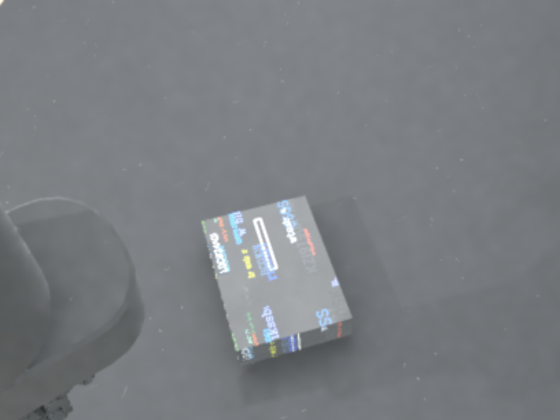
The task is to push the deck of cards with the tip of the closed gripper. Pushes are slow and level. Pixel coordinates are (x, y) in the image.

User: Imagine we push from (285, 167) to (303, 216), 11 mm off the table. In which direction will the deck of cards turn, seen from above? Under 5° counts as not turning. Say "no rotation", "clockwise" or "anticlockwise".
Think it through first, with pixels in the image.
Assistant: In the image, it goes mostly down.
The center of mass is at (274, 276).
The push's line passes right of the center of mass.
Pushing down, right of the center of mass, turns it clockwise.
Answer: clockwise
